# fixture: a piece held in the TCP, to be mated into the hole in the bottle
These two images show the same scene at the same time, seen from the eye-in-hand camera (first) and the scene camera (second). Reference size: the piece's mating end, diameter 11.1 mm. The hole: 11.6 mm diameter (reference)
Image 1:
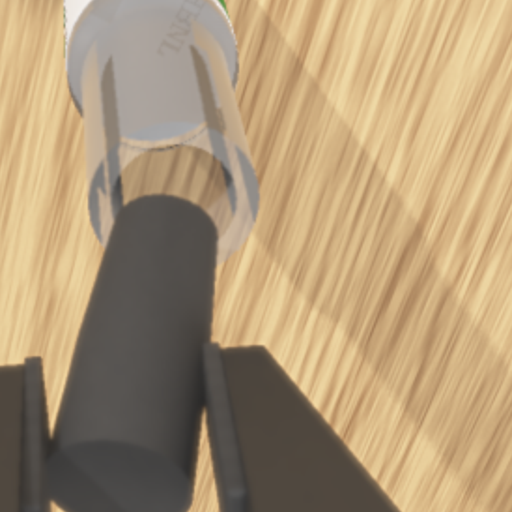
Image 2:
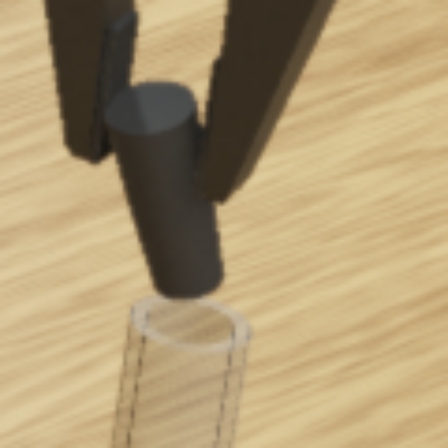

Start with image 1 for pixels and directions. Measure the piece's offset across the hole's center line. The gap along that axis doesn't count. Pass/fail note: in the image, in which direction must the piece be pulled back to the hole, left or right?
Right

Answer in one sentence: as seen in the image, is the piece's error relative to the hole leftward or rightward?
Its error is leftward.

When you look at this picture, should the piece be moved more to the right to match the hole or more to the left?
right

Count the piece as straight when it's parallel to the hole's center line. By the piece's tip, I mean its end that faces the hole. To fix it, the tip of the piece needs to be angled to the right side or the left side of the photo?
It needs to be angled to the left side.

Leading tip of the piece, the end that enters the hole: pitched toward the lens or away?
Toward the lens

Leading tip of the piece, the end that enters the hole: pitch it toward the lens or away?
Away

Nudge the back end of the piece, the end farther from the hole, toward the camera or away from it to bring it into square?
Toward the camera
